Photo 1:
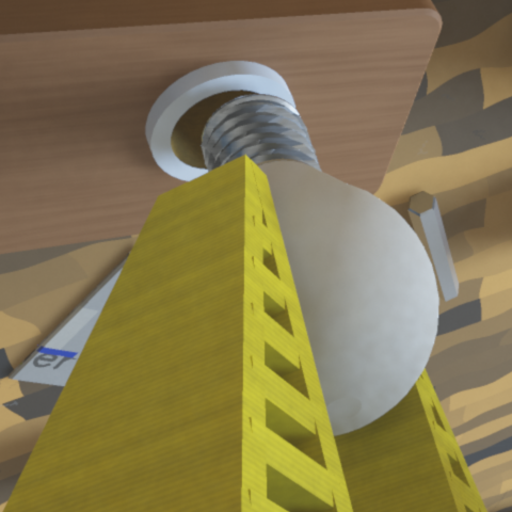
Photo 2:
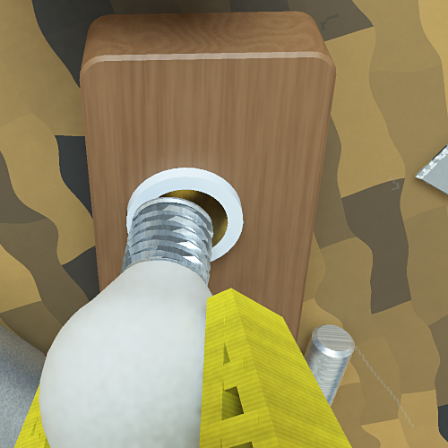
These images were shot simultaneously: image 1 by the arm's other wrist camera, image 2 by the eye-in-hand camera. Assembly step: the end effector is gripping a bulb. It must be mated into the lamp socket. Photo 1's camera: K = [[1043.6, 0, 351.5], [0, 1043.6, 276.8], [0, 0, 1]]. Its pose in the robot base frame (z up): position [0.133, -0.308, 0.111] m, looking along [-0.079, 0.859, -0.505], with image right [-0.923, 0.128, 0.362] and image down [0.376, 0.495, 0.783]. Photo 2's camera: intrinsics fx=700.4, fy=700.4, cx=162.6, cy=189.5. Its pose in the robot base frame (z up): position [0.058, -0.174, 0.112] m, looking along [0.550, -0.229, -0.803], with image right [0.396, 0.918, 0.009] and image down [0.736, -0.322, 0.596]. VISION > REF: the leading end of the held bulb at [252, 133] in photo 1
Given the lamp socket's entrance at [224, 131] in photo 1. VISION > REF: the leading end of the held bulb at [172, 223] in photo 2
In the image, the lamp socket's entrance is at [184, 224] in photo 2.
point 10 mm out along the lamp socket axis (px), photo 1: [248, 186]
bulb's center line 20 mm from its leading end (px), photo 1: [286, 238]
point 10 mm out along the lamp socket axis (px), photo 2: [186, 263]
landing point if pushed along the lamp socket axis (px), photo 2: [172, 212]
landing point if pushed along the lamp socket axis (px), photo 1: [245, 117]
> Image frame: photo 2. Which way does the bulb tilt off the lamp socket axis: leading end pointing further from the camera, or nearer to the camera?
nearer
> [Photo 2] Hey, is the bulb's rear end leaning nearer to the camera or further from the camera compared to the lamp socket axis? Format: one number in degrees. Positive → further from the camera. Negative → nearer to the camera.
7
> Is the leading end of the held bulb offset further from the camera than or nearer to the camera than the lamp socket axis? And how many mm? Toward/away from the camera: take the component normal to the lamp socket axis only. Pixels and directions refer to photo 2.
3 mm nearer
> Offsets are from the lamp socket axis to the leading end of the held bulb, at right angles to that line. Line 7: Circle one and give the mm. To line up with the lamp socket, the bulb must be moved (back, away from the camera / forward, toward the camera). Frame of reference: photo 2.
Back, away from the camera, 3 mm
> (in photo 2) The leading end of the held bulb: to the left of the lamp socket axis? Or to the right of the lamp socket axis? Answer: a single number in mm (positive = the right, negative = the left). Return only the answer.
-2
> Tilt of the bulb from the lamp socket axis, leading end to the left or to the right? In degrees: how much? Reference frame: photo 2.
8 deg right
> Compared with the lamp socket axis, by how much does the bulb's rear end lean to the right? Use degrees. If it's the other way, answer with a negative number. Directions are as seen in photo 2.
-8
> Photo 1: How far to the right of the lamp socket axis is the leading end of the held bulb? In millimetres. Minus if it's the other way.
3
